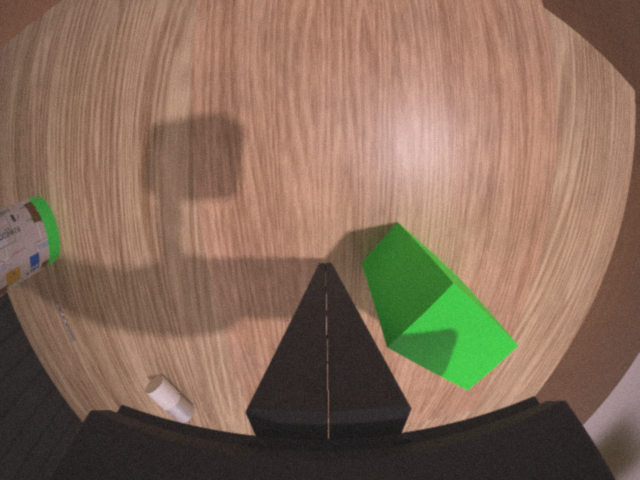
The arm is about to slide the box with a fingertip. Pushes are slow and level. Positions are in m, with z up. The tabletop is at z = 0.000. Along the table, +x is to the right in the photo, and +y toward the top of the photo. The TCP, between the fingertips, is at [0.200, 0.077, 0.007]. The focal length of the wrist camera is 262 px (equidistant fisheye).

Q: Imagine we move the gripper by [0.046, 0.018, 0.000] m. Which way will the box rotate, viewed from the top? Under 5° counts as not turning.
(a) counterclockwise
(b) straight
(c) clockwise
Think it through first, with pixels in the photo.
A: The push goes from [325, 275] to [405, 246].
In the photo, it goes mostly right.
The center of mass is at [434, 301]. Projected to the push's height, it's at [416, 275].
The push's line passes above the center of mass.
Pushing right, above the center of mass, turns it clockwise.
Answer: c
